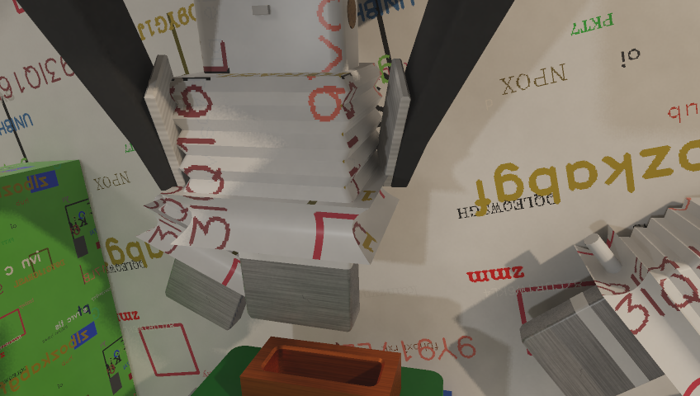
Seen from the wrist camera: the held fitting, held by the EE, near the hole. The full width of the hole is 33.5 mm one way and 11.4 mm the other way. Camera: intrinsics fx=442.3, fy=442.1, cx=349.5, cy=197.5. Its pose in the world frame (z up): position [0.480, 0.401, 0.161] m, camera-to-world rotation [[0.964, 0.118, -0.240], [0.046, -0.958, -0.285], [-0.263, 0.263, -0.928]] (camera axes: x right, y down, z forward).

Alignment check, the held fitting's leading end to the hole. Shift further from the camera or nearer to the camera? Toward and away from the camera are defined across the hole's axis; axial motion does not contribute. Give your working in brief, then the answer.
Leading end at (303, 315), hole at (322, 364)
Gap along the axis ≈ 14.3 mm
Pushed straight in, it lands at (307, 358)
Its miss has a component of 7.2 px further from the camera
Scale that way ≈ 2.09 px/mm
Offset = 7.2 / 2.09 = 3.4 mm
=> nearer

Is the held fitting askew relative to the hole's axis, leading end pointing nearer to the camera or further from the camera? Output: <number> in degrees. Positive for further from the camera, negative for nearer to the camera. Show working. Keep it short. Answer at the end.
If it were straight, the held fitting would be seen about 60° from end-on
It's seen about 54° from end-on
Its tail end leans 60 - 54 = 6° nearer to the camera, so its leading end points further from the camera
=> 6

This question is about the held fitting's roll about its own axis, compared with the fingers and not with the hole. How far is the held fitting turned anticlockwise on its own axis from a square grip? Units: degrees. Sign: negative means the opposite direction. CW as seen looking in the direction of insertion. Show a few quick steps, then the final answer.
Across its leading end, its midline runs from (256, 308) to (354, 322)
Square in the fingers, that would run from (251, 320) to (355, 310)
So it's rolled about 21° clockwise
=> -21

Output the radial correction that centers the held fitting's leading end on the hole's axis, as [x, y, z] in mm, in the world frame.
[5.4, 0.5, 1.5]

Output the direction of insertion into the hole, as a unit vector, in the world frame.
[0.09, -1.00, 0.00]

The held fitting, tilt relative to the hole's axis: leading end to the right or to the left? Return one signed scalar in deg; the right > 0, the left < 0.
1

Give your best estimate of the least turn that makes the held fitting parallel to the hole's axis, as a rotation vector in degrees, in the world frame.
[-6, 0, 2]
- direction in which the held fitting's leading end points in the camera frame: [0.04, 0.93, 0.36]
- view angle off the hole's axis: 54°
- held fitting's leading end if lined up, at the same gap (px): (320, 320)
